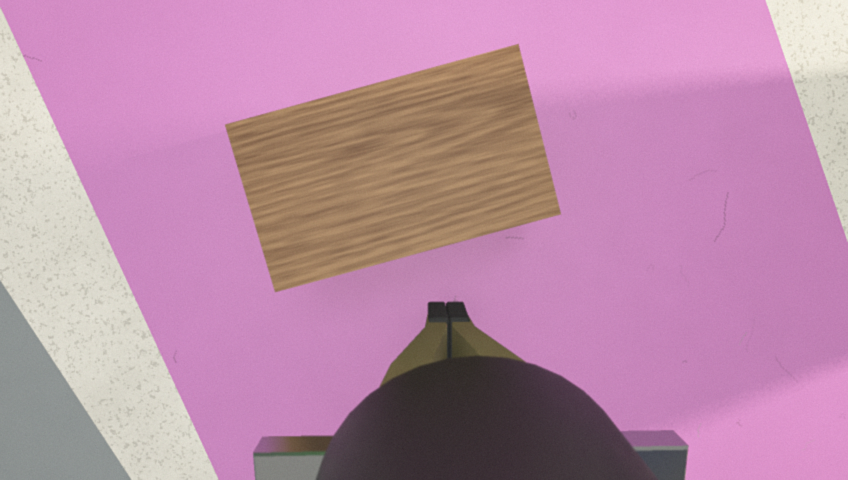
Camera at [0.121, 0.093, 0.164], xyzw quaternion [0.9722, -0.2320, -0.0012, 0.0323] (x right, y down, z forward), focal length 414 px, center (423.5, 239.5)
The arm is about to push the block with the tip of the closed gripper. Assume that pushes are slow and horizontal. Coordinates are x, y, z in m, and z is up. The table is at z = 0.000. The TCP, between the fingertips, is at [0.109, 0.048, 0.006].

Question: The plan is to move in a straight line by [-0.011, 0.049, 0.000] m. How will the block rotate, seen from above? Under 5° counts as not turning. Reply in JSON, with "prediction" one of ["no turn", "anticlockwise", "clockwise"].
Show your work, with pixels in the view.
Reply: The push goes from [445, 331] to [363, 231].
In the view, it goes mostly up.
The center of mass is at [398, 176]. Projected to the push's height, it's at [400, 180].
The push's line passes left of the center of mass.
Pushing up, left of the center of mass, turns it clockwise.
Answer: {"prediction": "clockwise"}
